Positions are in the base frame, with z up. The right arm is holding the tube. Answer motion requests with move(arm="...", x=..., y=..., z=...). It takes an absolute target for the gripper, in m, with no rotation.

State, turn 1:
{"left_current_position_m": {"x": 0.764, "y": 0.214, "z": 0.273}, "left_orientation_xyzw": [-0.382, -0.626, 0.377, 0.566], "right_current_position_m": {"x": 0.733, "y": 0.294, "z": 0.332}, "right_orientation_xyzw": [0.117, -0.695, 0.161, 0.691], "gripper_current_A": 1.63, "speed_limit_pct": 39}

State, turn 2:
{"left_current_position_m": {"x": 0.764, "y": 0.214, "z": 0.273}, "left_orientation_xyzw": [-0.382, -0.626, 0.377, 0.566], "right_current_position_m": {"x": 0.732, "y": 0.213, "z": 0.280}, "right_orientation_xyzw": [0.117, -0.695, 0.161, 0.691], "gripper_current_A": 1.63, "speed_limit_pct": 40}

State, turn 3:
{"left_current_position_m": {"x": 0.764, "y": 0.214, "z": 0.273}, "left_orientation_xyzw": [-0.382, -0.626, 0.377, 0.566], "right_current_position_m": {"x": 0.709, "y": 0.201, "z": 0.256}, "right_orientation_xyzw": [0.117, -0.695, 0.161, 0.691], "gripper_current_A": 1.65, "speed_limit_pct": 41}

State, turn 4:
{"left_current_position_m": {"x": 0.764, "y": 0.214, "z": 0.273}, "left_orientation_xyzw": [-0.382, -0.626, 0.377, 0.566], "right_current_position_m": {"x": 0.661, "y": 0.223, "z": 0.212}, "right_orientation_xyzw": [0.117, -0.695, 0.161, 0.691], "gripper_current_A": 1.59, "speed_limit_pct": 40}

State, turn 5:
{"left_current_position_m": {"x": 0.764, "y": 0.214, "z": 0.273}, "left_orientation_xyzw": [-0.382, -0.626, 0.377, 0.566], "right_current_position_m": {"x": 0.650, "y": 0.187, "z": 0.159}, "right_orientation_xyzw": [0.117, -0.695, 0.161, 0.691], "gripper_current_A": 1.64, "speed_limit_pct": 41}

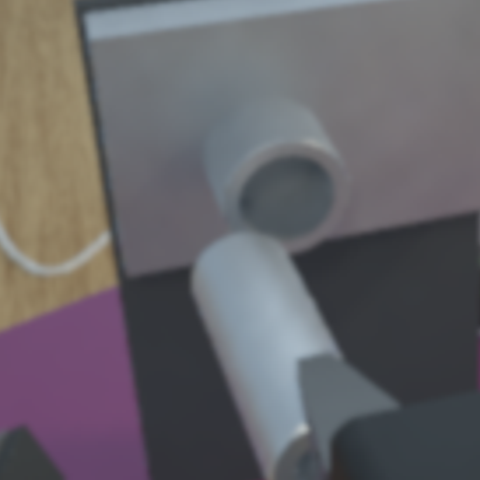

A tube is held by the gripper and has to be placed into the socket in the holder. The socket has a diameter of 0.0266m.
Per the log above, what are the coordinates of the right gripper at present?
{"x": 0.650, "y": 0.187, "z": 0.159}
